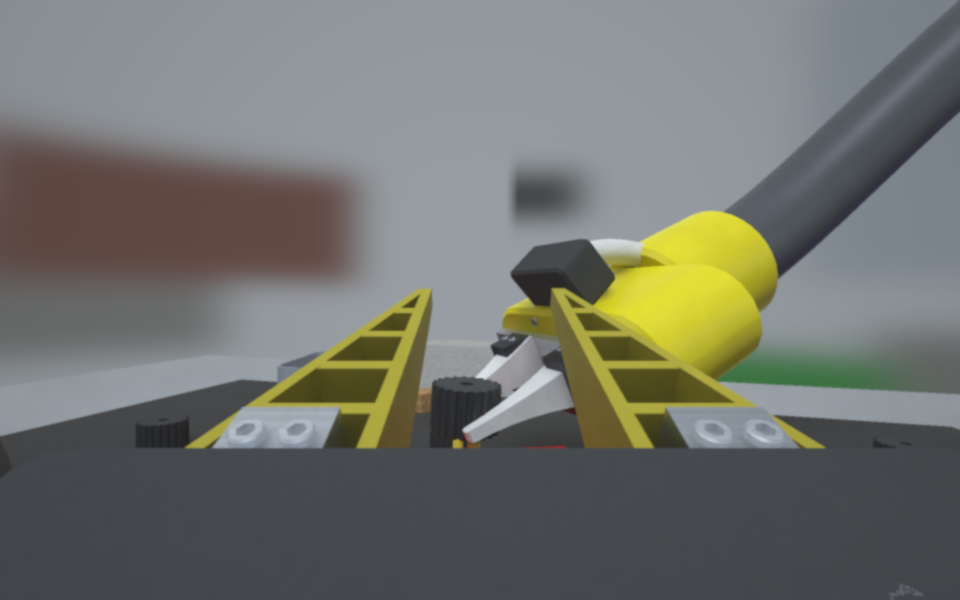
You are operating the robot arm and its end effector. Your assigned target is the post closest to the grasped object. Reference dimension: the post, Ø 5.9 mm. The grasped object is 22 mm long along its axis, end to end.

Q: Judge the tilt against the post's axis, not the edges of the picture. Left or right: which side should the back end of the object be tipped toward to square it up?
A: Left

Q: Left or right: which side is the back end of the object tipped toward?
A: Right

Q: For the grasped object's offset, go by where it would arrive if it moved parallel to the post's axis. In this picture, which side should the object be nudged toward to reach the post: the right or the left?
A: It should be nudged toward the right.

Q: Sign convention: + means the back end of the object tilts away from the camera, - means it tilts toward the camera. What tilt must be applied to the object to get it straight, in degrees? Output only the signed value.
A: +2

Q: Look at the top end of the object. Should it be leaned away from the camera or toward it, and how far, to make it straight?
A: Away from the camera, 2 degrees

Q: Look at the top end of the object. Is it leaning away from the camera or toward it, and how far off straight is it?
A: Toward the camera, 2 degrees
